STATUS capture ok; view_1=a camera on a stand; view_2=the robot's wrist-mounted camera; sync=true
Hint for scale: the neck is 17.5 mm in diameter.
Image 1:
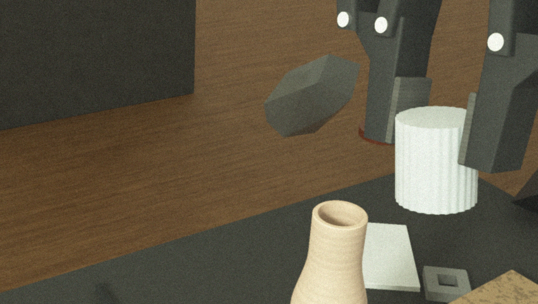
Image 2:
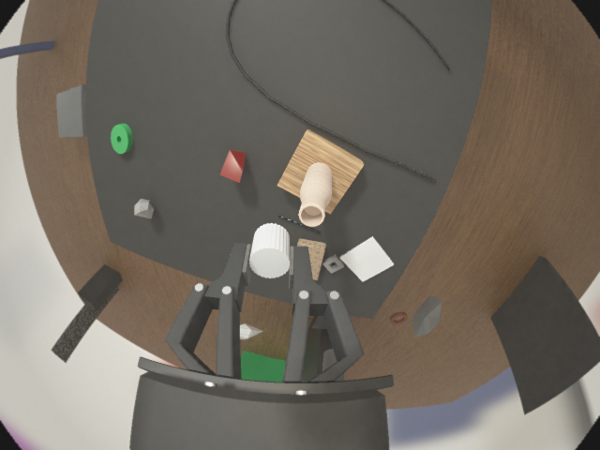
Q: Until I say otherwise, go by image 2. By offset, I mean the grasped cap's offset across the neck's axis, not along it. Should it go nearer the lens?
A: Yes
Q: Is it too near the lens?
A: No
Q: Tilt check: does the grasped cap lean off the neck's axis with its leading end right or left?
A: left
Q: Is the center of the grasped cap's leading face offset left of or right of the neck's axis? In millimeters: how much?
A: 20.6 mm left
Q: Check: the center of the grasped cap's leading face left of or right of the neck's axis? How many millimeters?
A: 20.6 mm left
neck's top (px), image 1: (340, 214)
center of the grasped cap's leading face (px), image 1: (435, 198)
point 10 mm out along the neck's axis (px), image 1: (343, 186)
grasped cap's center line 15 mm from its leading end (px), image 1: (436, 150)
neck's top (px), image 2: (311, 215)
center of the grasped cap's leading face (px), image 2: (271, 238)
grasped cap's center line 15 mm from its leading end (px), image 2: (270, 252)
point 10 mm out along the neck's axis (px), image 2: (310, 223)
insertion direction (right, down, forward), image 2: [0.14, -0.52, 0.84]
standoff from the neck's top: 12.5 mm
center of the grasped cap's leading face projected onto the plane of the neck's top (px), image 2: (276, 228)
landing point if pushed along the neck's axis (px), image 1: (429, 234)
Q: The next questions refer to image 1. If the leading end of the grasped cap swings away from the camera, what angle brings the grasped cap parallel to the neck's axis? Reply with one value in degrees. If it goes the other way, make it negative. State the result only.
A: 6.9
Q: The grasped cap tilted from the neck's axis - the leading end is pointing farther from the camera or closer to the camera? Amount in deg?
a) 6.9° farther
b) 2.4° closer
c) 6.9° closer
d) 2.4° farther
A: c
